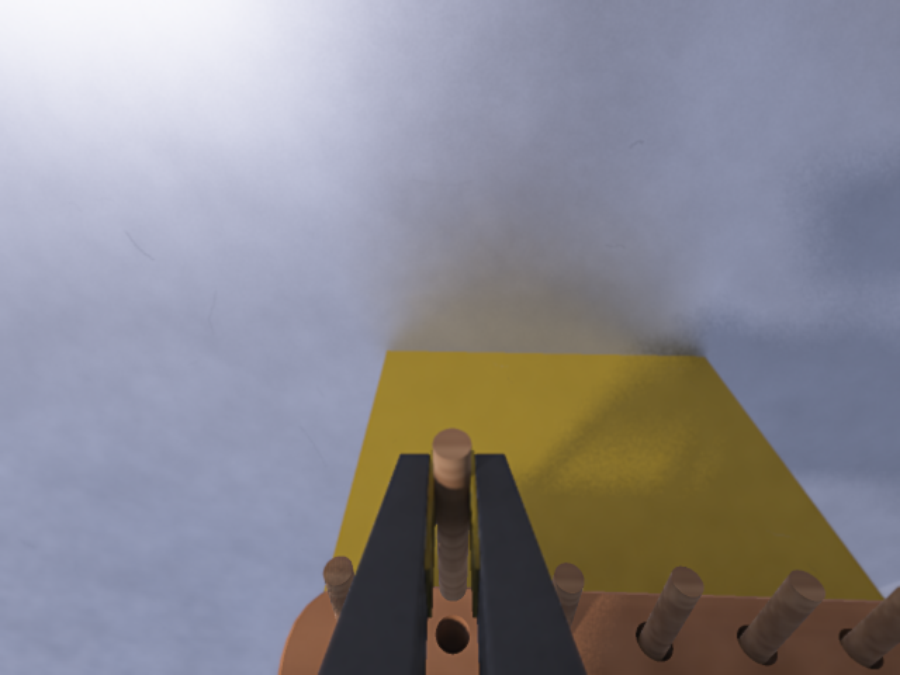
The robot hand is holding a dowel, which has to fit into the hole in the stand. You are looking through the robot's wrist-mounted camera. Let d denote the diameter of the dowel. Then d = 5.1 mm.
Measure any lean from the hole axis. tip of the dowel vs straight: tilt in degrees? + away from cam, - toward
+2.8°
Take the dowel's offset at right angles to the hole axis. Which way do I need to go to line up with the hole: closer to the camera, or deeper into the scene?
Closer to the camera.
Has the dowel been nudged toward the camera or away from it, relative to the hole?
Away from it
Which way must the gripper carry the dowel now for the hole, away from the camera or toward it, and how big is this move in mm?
Toward the camera, 1 mm.
